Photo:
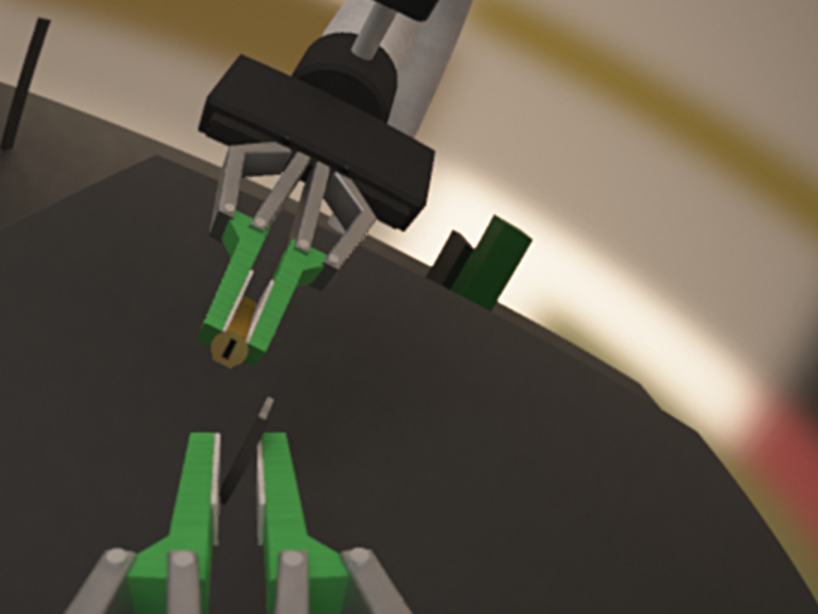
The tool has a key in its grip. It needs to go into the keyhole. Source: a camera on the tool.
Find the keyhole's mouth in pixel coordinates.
(229, 349)
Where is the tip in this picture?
(269, 400)
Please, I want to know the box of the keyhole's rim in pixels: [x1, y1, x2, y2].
[221, 337, 237, 360]
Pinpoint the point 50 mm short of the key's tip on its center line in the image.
(238, 467)
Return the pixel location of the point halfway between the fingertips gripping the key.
(238, 454)
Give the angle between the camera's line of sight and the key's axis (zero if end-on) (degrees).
26°
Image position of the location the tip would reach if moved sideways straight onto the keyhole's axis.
(226, 358)
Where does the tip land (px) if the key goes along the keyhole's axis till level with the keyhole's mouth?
(270, 390)
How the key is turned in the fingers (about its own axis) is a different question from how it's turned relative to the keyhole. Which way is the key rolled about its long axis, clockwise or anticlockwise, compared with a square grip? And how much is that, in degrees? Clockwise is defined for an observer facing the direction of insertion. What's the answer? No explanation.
Clockwise, 24°
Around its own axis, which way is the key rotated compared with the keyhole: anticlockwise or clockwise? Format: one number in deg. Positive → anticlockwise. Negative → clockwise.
2
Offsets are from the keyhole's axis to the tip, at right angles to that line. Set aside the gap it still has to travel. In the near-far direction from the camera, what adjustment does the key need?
Move it nearer the camera.
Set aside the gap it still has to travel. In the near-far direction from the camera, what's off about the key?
It's too far from the camera.
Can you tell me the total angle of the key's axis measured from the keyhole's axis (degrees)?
8°
